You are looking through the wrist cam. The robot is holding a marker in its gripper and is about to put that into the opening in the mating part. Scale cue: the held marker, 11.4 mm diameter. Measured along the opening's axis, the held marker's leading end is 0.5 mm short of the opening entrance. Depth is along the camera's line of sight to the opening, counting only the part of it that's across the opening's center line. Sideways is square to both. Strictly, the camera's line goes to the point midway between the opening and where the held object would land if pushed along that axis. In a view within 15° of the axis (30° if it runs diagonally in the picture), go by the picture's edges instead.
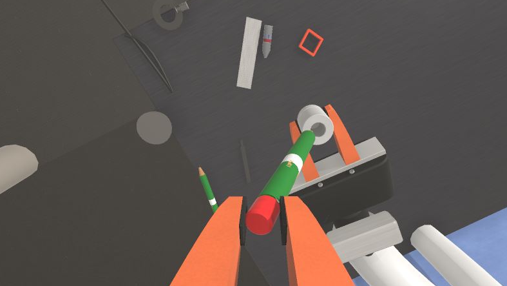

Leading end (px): (311, 130)
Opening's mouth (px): (318, 130)
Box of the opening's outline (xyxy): [310, 122, 325, 137]
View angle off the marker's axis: 17 deg
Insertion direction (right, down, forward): [-0.03, -0.46, 0.89]
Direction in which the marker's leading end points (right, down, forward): [0.28, -0.42, 0.86]
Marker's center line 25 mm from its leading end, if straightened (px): (317, 141)
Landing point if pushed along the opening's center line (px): (311, 130)
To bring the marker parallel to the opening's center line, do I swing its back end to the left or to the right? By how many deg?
14 deg right
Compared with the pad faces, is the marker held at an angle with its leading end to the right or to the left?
Right
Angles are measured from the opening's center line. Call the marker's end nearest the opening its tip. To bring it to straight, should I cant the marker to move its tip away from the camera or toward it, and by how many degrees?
Tip toward the camera, 11°
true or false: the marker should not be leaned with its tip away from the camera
true
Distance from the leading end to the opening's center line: 5 mm
